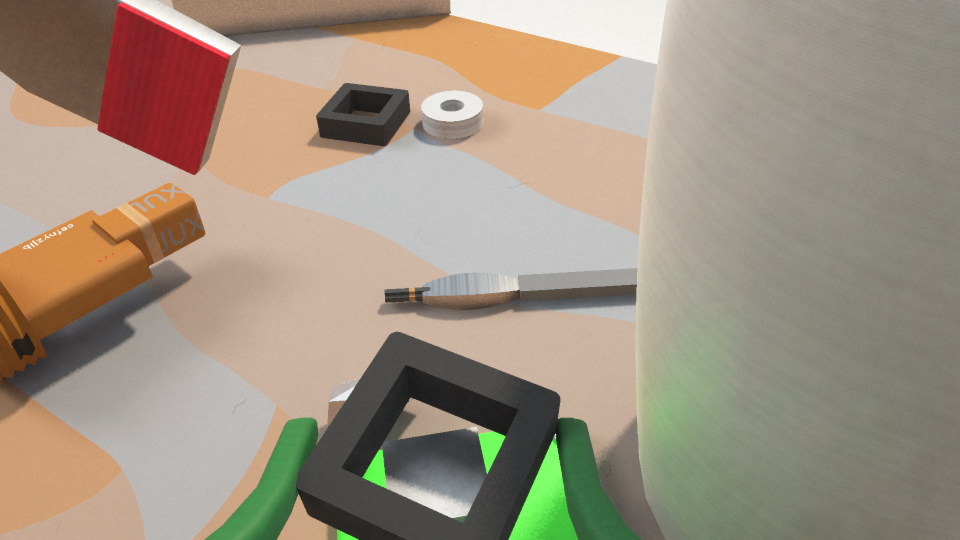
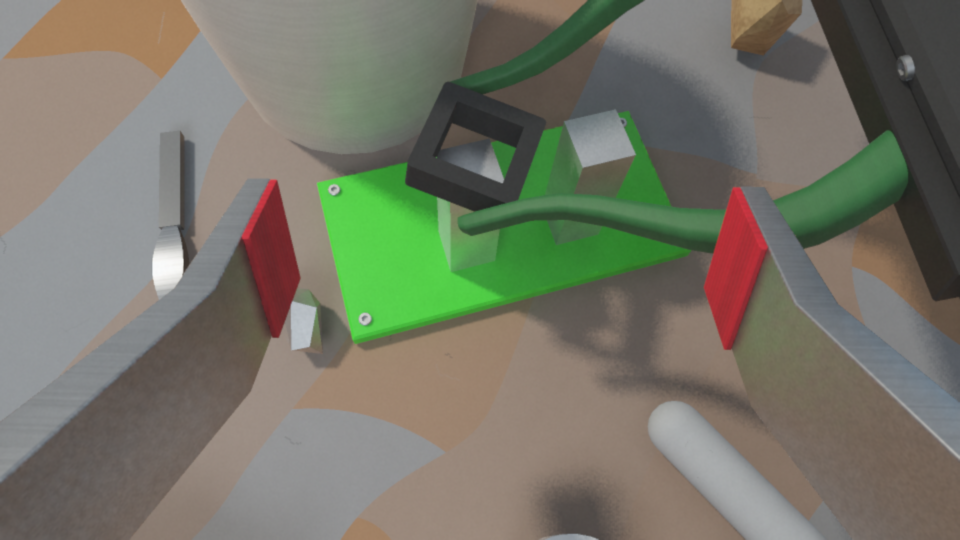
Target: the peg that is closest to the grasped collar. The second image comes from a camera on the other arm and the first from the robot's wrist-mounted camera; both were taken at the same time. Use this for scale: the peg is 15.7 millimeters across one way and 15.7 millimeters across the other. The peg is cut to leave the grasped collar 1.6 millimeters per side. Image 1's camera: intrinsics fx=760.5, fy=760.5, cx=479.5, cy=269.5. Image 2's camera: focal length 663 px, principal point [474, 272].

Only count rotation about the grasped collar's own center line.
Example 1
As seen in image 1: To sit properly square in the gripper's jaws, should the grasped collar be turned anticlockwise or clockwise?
anticlockwise
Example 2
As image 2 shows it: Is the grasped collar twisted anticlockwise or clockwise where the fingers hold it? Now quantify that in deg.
clockwise, 24.8°
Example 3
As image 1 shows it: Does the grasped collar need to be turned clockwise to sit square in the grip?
no
